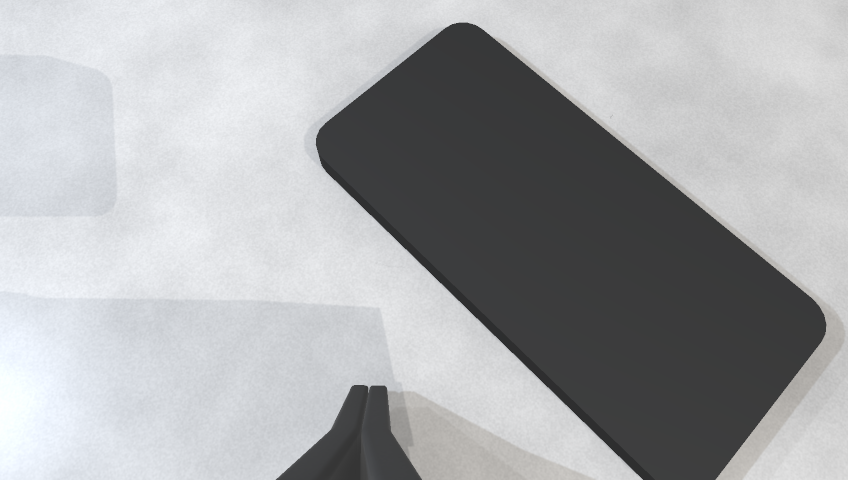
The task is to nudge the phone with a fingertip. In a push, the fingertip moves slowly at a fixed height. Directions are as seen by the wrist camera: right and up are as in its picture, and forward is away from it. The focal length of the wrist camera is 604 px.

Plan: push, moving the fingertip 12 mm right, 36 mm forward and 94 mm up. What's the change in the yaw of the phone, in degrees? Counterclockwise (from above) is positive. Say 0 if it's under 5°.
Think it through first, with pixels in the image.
The push goes from [368, 418] to [413, 103].
In the image, it goes mostly up.
The center of mass is at [556, 231].
The push's line passes left of the center of mass.
Pushing up, left of the center of mass, turns it clockwise.
Answer: -25
